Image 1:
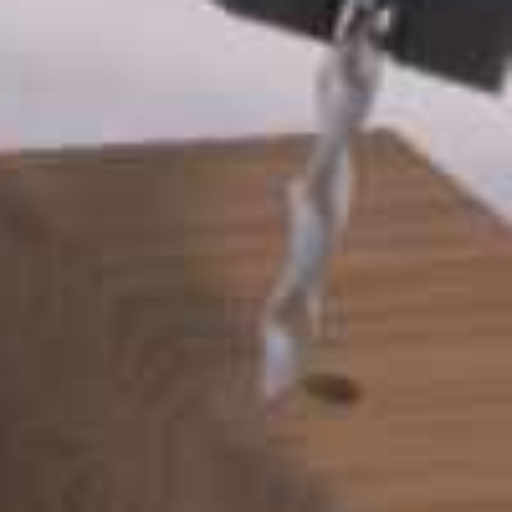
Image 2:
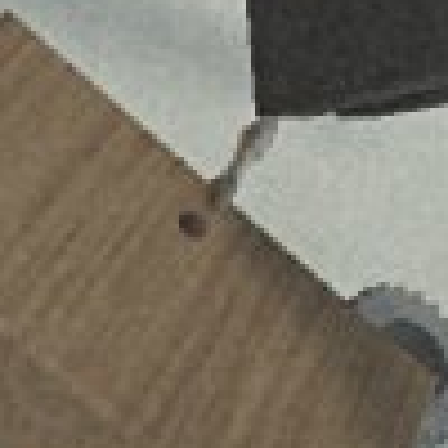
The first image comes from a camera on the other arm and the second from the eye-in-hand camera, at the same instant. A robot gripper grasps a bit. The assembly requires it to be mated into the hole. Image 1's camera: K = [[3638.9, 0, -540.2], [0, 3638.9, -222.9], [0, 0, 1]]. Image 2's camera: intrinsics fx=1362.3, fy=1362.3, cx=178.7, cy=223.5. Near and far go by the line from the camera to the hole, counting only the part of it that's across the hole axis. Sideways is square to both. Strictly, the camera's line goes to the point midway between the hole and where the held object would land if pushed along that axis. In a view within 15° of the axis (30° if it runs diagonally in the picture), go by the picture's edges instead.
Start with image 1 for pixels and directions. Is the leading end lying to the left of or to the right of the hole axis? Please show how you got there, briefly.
Leading end at (270, 385), hole at (330, 388)
Gap along the axis ≈ 0.5 mm
Pushed straight in, it lands at (269, 391)
Its miss has a component of 58.9 px to the left
Scale that way ≈ 13.73 px/mm
Offset = 58.9 / 13.73 = 4.3 mm
Answer: Left

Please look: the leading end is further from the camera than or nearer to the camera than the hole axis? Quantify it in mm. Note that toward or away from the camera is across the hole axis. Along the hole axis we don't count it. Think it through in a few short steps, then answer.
Image 1: leading end at (270, 385), hole at (330, 388)
Image 2: leading end at (211, 202), hole at (193, 225)
Let g be the gap along the axis, d the offset away from image 1's camera, and s the offset to the right in image 1
s ≈ -4.3 mm
In image 1 it looks -0.8 mm out along the axis: 0.89 g + 0.45 d = -0.8
In image 2 it looks -0.7 mm across the axis (down is positive): 0.9 d - 0.43 s = -0.7
Solving: g = 0.5 mm, d = -2.8 mm
Answer: Nearer, 2.8 mm

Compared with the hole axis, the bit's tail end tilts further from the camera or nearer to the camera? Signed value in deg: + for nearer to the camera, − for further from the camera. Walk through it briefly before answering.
If it were straight, the bit would be seen about 63° from end-on
It's seen about 54° from end-on
Its tail end leans 63 - 54 = 9° nearer to the camera, so its leading end points further from the camera
Answer: 9

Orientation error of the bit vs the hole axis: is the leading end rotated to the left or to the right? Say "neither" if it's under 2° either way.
Left
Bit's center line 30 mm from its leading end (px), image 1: (355, 52)
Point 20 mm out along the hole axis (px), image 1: (378, 148)
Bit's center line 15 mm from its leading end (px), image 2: (260, 132)
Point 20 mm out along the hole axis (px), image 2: (276, 150)
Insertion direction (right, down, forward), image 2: [-0.51, 0.47, 0.72]
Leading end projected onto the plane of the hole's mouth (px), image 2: (209, 204)
